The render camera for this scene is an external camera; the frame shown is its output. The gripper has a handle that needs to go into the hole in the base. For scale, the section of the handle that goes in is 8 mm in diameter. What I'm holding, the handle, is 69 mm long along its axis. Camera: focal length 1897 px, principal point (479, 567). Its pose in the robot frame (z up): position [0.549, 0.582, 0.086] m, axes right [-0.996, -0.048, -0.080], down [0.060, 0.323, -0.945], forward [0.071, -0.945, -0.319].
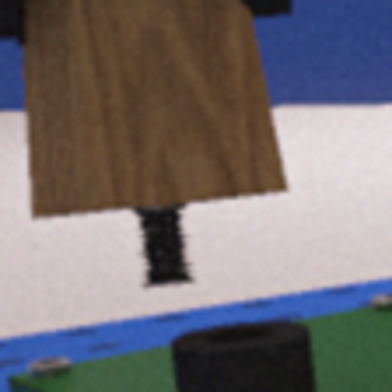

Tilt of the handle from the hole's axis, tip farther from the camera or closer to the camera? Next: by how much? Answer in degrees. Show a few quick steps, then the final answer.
If it were straight, the handle would be seen about 81° from end-on
It's seen about 88° from end-on
Its tail end leans 88 - 81 = 7° farther from the camera, so its tip points closer to the camera
So: Closer, 7 degrees
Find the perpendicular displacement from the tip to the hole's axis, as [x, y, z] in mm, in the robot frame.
[-9.2, 1.4, 0.0]
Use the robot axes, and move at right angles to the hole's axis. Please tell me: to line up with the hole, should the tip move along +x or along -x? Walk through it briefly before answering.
Move right ≈ 8.8 mm, along [-0.98, -0.21, 0.00]
Move farther from the camera ≈ -3.2 mm, along [0.21, -0.98, 0.00]
x: 8.8 × -0.98 + -3.2 × 0.21 = -9.3 mm
So: -x
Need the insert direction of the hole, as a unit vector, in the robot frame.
[0.00, 0.00, -1.00]
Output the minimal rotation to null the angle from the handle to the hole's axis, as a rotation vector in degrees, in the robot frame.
[-7, -2, 0]
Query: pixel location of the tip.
(169, 285)
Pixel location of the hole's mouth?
(240, 335)
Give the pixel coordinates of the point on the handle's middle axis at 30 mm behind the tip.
(139, 61)
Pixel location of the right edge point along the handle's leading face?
(197, 282)
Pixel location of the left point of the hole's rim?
(206, 339)
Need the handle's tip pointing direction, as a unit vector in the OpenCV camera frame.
[0.10, 0.98, 0.20]
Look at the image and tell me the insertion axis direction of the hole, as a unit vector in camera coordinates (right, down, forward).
[0.08, 0.94, 0.32]
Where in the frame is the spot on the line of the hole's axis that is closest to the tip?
(233, 282)
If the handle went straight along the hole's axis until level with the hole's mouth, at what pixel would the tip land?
(176, 337)
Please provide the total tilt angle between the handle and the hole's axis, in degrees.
7 degrees
